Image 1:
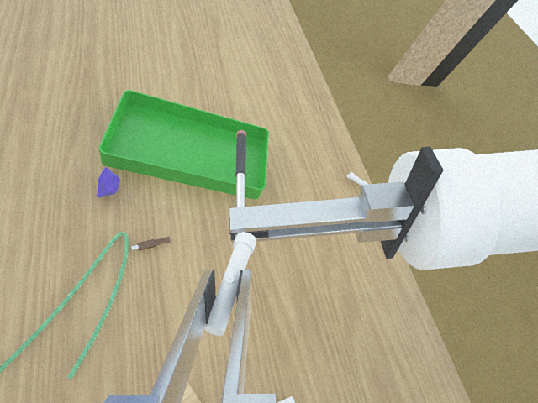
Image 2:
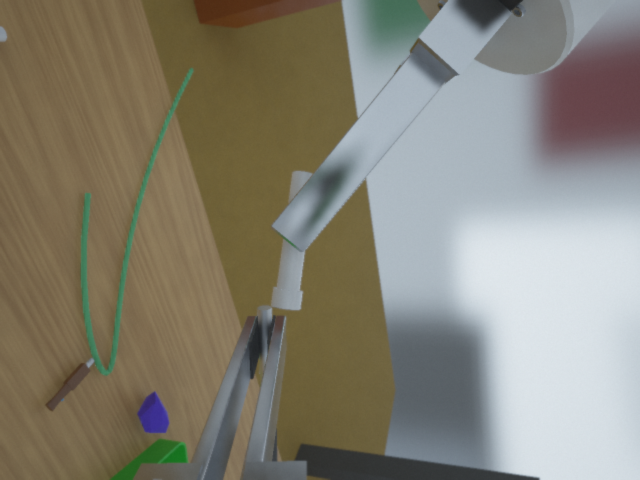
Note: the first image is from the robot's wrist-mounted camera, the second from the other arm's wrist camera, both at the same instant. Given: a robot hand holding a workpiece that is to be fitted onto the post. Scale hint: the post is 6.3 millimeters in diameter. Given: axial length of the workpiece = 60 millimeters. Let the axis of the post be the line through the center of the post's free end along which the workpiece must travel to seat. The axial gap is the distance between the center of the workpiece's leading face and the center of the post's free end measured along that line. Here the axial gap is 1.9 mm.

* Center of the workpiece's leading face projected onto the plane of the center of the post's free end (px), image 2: [285, 311]
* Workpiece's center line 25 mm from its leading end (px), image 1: [234, 272]
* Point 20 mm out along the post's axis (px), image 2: [263, 264]
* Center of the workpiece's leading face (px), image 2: [285, 307]
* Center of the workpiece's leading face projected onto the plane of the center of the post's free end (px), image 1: [246, 236]
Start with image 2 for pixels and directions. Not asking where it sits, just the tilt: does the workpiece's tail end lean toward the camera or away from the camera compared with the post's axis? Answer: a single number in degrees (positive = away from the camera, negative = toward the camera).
14
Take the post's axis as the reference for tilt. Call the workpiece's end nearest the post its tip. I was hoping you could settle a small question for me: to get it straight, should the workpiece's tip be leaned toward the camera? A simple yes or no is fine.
No
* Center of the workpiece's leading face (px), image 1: [246, 238]
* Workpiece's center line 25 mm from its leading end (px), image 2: [293, 250]
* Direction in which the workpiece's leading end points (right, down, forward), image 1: [0.22, -0.68, 0.70]
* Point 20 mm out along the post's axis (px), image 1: [239, 273]
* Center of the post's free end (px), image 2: [264, 307]
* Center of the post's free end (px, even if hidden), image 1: [239, 244]
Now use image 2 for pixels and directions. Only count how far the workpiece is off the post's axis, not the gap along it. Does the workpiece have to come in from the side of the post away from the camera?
No
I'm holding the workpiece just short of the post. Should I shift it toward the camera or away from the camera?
I should shift it away from the camera.
